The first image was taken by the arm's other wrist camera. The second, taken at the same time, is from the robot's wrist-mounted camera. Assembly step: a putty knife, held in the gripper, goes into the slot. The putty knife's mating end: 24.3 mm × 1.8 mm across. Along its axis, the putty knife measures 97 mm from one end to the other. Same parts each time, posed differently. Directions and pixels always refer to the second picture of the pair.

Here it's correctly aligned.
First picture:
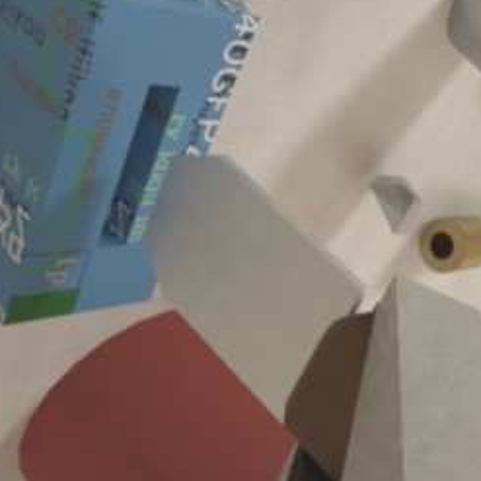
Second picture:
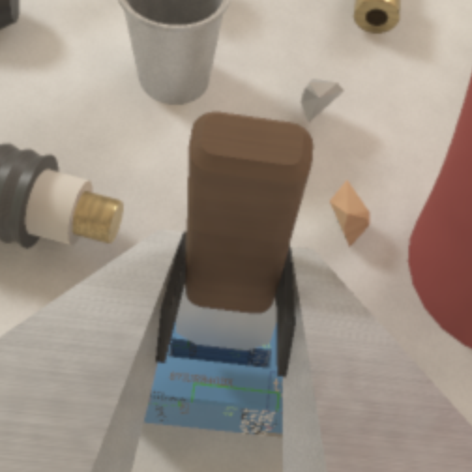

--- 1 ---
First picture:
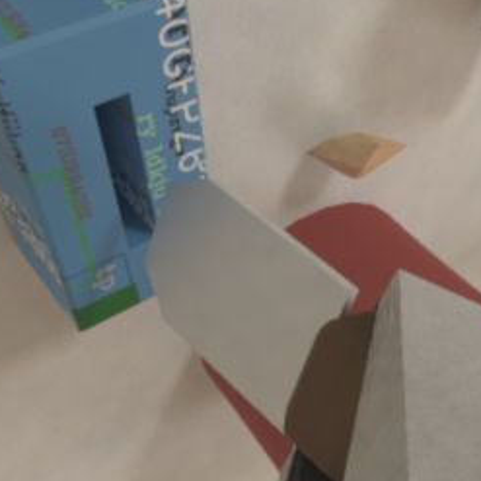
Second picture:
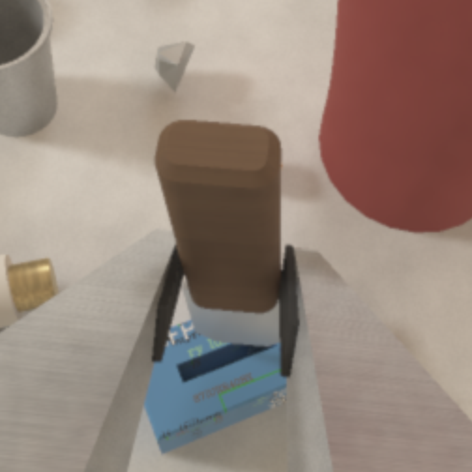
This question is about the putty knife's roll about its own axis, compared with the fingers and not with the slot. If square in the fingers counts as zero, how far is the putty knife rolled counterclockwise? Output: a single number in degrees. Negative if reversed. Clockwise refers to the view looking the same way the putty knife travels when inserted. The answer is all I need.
0

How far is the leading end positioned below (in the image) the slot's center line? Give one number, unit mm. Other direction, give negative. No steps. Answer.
-1.9

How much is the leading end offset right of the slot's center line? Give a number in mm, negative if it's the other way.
3.8

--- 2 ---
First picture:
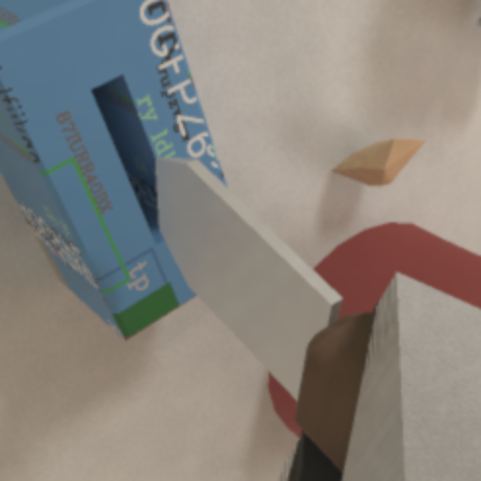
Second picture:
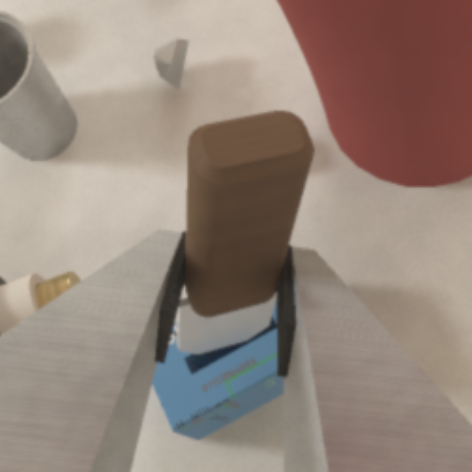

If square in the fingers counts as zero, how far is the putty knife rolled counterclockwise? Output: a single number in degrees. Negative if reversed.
24

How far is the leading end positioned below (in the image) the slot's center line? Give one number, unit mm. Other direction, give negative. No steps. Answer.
3.4

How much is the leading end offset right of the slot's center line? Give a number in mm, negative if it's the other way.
0.5

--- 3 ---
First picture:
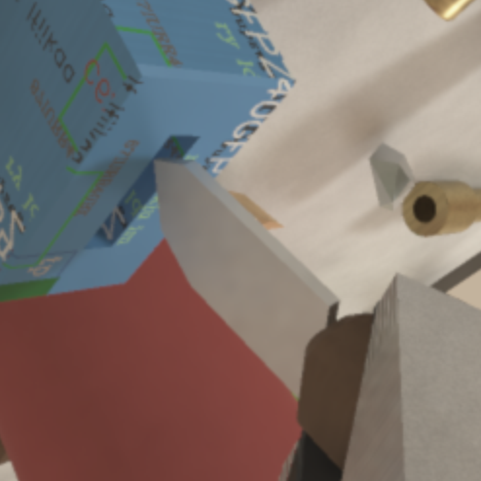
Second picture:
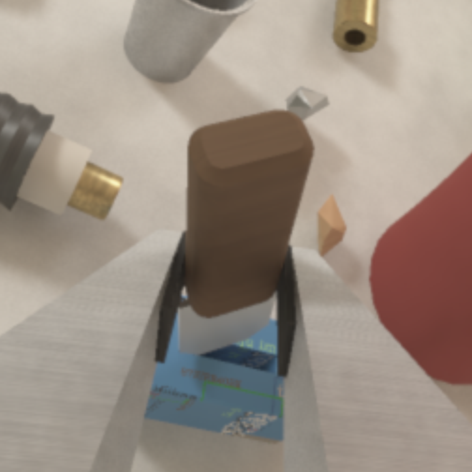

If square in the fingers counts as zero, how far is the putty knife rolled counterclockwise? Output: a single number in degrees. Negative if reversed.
26

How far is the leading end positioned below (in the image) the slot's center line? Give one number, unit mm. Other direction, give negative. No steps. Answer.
-0.9

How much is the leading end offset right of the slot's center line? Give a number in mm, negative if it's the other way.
-3.3

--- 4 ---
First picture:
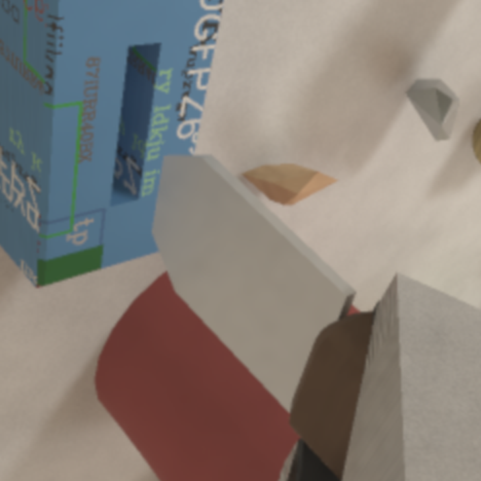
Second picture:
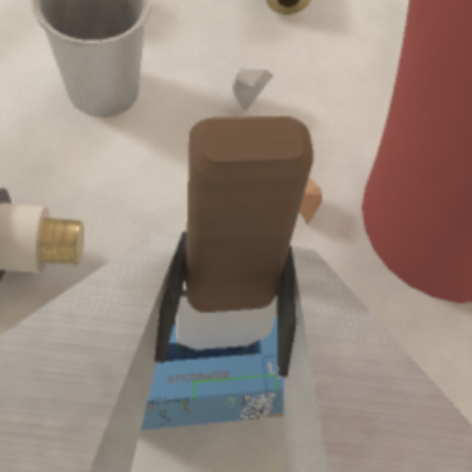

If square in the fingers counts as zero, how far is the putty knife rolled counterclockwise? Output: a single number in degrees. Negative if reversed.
12

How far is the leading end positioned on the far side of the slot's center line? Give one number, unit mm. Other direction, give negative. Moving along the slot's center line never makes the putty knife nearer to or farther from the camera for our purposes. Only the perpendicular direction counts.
-3.5

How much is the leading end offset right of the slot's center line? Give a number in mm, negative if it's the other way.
2.6

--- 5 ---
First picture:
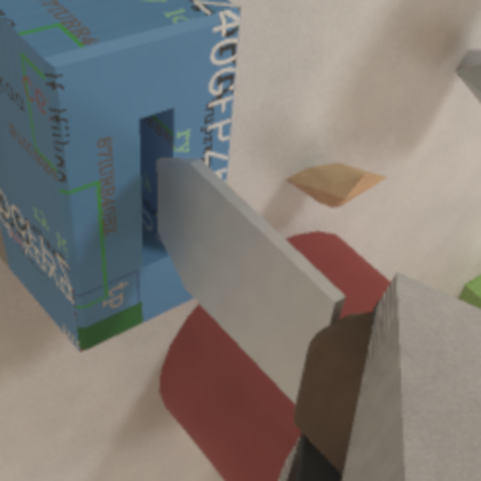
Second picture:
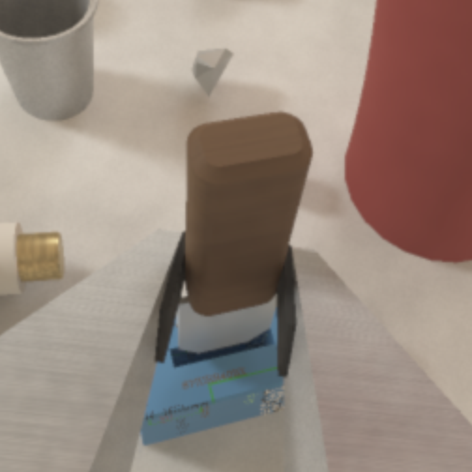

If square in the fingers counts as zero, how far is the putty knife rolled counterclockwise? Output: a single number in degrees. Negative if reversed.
21

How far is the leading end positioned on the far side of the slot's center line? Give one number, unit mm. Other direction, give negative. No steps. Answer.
0.0

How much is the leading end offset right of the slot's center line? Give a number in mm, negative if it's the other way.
0.0
